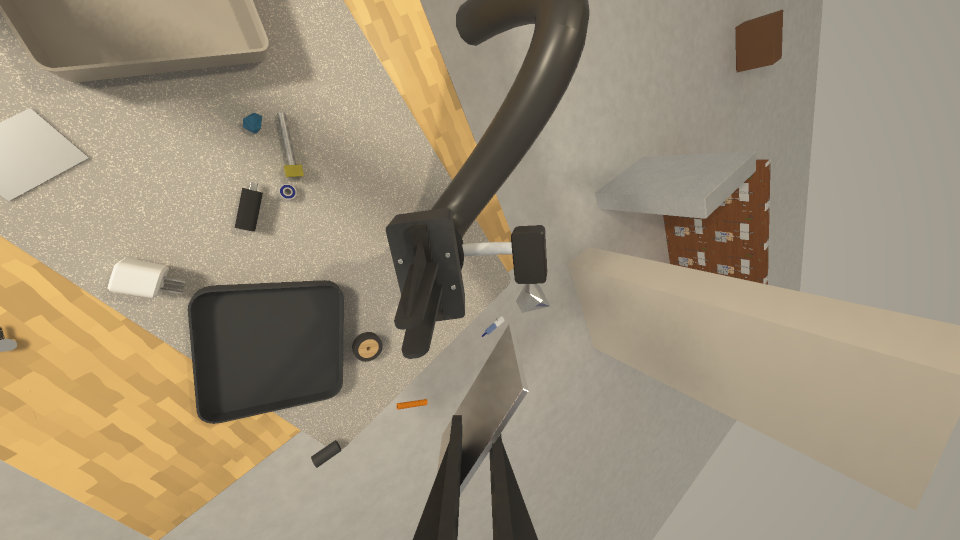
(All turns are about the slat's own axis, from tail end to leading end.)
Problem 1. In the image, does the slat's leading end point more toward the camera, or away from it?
away

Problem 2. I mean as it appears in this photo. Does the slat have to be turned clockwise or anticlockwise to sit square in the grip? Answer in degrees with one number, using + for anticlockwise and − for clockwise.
28

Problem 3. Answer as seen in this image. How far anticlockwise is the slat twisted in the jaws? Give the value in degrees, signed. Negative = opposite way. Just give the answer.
-28
